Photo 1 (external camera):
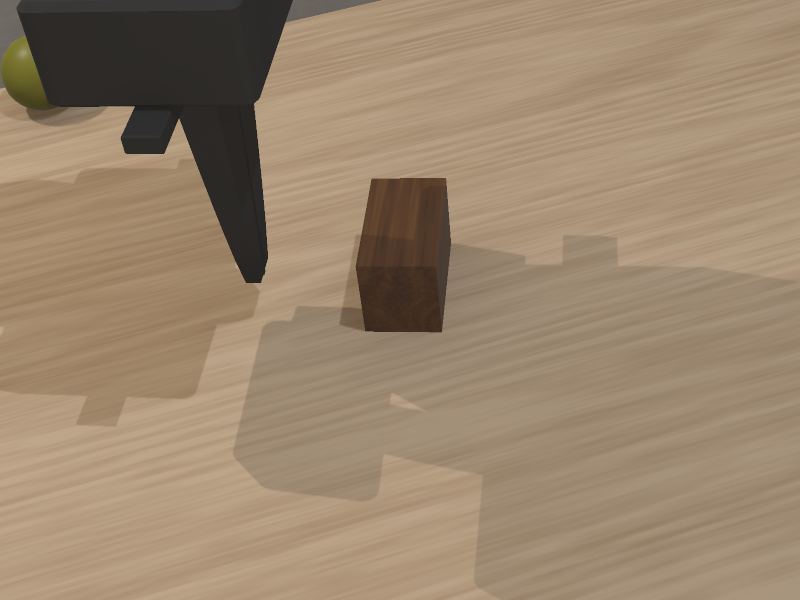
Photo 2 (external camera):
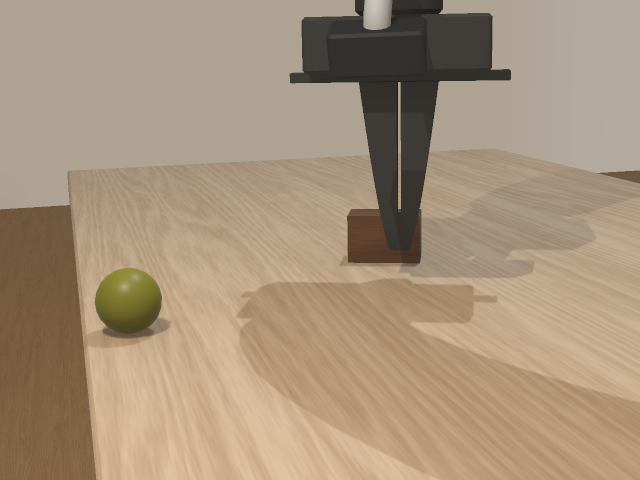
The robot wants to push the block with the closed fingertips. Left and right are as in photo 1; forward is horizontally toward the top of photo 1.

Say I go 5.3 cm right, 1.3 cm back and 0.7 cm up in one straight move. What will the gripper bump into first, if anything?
The block
